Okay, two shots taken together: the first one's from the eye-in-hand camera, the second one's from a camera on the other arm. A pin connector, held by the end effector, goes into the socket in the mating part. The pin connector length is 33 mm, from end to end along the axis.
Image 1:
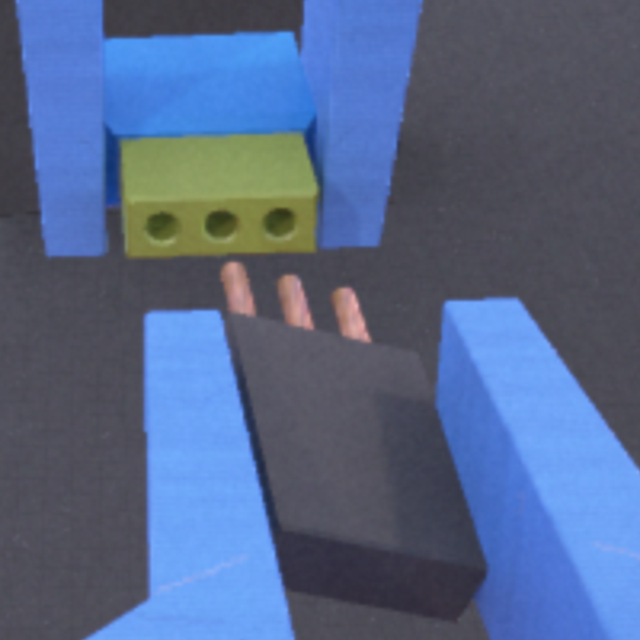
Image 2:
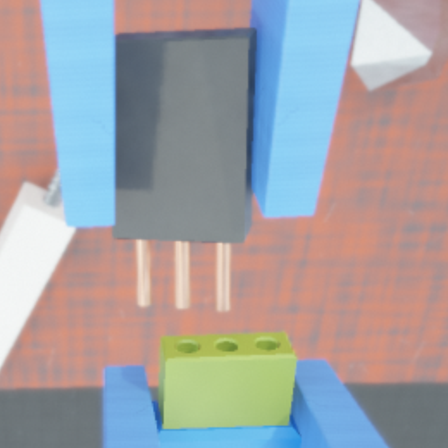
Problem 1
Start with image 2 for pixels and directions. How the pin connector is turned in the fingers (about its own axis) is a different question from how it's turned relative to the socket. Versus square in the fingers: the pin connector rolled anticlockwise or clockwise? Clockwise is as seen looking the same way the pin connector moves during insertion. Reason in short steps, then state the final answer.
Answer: Across its leading end, its midline runs from x=137, y=302 to x=229, y=308
Square in the fingers, that would run from x=136, y=309 to x=229, y=302
So it's rolled about 20° clockwise
Answer: Clockwise

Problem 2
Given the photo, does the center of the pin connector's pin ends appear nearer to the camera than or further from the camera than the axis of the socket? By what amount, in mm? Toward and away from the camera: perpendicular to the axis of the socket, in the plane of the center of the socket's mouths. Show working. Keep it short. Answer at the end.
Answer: Image 2: leading end at x=182, y=305, socket at x=227, y=344
Image 1: leading end at x=288, y=284, socket at x=221, y=226
Let g be the gap along the axis, d the offset away from image 2's camera, and s the offset to the right in image 2
s ≈ -5.9 mm
In image 2 it looks 4.7 mm out along the axis: 0.86 g + 0.51 d + 0.01 s = 4.7
In image 1 it looks 5.9 mm out along the axis: 0.53 g + 0.8 d - 0.3 s = 5.9
Solving: g = 4.1 mm, d = 2.5 mm
Answer: 2.5 mm further

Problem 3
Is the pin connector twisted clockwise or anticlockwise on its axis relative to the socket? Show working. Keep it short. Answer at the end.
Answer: Across its leading end, its midline runs from x=137, y=302 to x=229, y=308
Matched to the socket, that would run from x=136, y=309 to x=229, y=302
So it's rolled about 20° clockwise
Answer: Clockwise

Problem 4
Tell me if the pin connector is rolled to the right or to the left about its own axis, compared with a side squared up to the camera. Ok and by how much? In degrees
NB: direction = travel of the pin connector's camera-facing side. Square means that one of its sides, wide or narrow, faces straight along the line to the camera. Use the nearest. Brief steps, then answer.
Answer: Across its leading end, its midline runs from x=137, y=302 to x=229, y=308
Square to the camera, that would run from x=136, y=306 to x=230, y=304
So it's rolled about 12° to the left
Answer: 12° left

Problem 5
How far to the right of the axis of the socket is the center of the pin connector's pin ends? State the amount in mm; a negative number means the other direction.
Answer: -5.9

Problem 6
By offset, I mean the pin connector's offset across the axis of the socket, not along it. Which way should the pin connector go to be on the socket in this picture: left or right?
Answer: right

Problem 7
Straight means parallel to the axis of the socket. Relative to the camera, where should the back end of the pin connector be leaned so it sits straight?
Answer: Toward the camera

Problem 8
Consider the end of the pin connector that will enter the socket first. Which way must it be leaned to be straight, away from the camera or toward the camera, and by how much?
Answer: Away from the camera, 4°

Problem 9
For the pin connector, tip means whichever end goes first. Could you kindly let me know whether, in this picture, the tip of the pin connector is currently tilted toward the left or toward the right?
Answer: The tip is tilted toward the right.
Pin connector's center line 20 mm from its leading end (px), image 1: x=333, y=444
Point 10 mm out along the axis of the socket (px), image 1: x=233, y=290
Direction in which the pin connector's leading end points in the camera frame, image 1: [-0.03, -0.59, 0.80]
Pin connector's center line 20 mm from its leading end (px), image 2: x=180, y=152
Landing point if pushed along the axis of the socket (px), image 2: x=181, y=332
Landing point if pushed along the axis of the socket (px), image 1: x=282, y=258

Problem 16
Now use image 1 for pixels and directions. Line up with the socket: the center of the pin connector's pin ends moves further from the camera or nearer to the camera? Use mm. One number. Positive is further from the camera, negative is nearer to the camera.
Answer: -4.5

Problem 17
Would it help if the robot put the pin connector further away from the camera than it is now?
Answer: No

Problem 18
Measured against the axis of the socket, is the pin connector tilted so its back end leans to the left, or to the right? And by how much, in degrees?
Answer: 2° right
